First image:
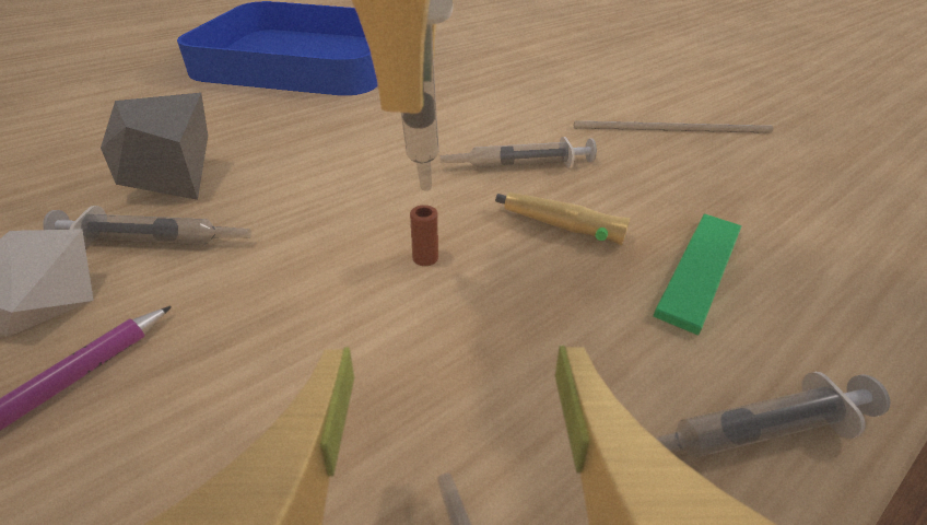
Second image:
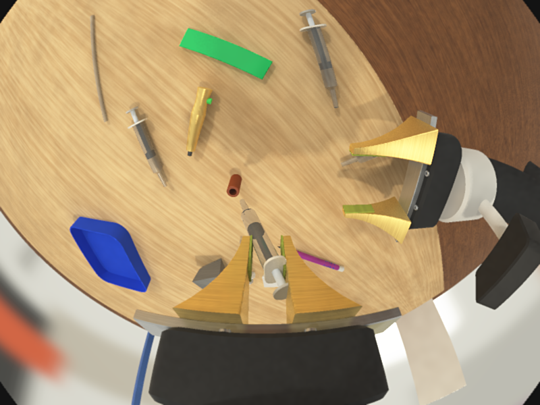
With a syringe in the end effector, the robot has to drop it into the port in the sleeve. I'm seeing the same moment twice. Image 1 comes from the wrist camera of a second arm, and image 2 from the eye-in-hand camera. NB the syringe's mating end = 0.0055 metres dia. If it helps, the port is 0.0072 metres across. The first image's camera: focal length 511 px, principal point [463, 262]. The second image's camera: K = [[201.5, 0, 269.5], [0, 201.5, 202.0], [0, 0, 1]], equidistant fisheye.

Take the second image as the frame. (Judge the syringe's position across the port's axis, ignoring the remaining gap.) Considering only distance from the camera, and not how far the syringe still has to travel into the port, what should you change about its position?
Move it farther from the camera
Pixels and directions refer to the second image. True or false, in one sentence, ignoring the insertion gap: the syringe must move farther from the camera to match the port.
True, it must move farther from the camera.
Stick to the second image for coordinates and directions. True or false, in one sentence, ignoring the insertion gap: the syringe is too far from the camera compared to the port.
False, it is not too far from the camera.
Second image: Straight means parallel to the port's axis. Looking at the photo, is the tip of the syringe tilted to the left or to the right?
To the left.
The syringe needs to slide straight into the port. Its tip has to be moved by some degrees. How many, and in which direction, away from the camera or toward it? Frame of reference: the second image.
5 degrees, toward the camera.
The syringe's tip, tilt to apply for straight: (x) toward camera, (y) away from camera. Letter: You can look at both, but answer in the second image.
x
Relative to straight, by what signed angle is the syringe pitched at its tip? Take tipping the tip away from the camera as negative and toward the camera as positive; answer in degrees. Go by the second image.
-5°
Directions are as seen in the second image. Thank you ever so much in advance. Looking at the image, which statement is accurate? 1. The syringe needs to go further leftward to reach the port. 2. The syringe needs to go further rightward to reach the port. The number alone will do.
1
